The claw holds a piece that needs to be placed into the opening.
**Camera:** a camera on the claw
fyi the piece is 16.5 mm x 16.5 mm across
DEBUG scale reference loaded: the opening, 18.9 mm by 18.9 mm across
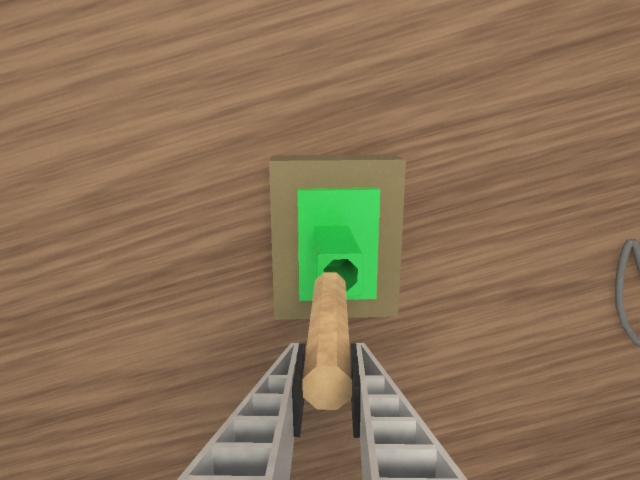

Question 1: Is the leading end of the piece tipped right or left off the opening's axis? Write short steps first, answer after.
Leading end at (330, 286)
50 mm back along its center line: (328, 326)
If it were straight, that would be at (339, 329)
The difference has a component of 9.1 px left
At about 2.28 px/mm, that's 9.1 / 2.28 = 4.0 mm
Its back end leans asin(4.0 / 50) = 5° that way, so its leading end points right
So: right
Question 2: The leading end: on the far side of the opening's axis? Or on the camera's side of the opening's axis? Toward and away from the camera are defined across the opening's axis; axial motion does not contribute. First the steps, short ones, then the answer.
Leading end at (330, 286), opening at (340, 275)
Gap along the axis ≈ 2.7 mm
Pushed straight in, it lands at (329, 284)
Its miss has a component of 6.4 px away from the camera
Scale that way ≈ 1.69 px/mm
Offset = 6.4 / 1.69 = 3.8 mm
So: far side
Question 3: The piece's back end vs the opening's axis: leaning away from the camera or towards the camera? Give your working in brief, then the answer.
If it were straight, the piece would be seen about 23° from end-on
It's seen about 20° from end-on
Its back end leans 23 - 20 = 3° towards the camera, so its leading end points away from the camera
So: towards
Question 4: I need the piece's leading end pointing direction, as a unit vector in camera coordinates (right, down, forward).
[0.04, -0.25, 0.97]
